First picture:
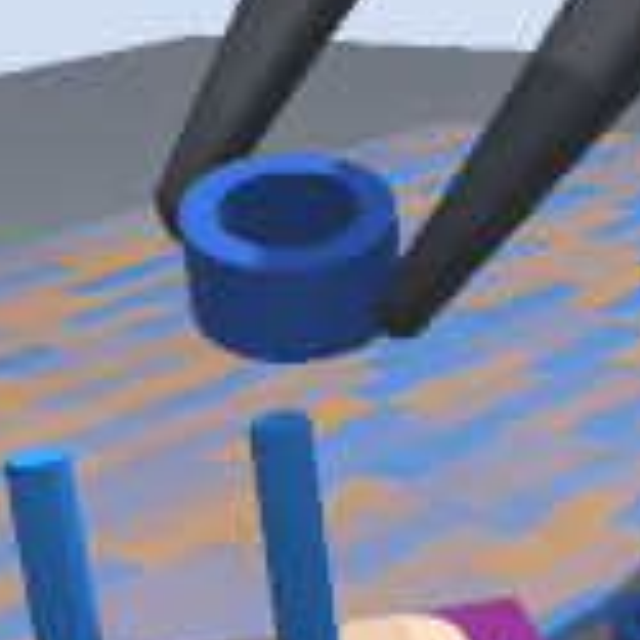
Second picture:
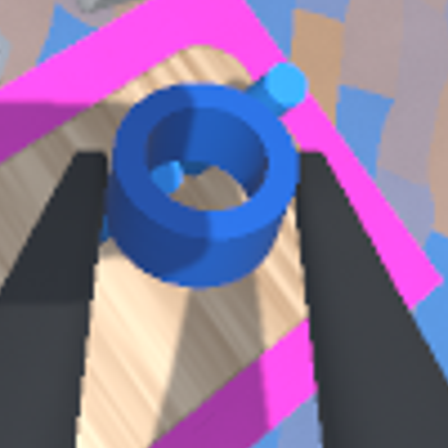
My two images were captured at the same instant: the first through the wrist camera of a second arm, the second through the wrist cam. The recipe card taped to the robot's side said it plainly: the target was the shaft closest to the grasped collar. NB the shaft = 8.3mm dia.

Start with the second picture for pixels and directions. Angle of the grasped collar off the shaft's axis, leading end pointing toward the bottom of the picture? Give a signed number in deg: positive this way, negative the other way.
17

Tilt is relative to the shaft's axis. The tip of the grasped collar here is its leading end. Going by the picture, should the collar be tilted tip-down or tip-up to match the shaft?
tip-up

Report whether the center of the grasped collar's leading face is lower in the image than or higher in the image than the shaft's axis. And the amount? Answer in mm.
Lower, 9.7 mm

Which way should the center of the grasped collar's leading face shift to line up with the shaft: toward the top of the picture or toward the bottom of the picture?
Up

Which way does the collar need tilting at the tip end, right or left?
Left

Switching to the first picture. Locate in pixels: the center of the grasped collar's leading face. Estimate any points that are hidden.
(297, 302)

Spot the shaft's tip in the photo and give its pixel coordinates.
(279, 420)

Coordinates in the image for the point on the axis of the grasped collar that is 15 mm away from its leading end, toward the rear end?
(288, 208)

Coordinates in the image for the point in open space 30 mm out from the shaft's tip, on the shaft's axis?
(250, 199)

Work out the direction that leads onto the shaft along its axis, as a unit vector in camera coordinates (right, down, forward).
[0.04, 0.93, 0.36]

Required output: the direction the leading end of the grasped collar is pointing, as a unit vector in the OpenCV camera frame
[-0.07, 0.76, 0.65]

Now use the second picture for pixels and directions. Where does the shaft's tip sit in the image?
(158, 172)

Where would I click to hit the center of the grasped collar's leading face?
(192, 209)

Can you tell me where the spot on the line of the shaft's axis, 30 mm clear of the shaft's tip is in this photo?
(225, 120)

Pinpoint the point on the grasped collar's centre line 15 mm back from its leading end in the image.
(206, 157)

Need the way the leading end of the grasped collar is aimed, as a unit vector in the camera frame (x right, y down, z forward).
[-0.16, 0.62, 0.77]

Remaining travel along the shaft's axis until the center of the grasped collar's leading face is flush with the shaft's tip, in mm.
13.6 mm

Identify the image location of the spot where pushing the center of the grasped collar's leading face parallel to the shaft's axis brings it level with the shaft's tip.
(163, 229)

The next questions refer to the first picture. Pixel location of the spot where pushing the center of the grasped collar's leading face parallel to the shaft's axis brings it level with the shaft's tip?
(309, 397)
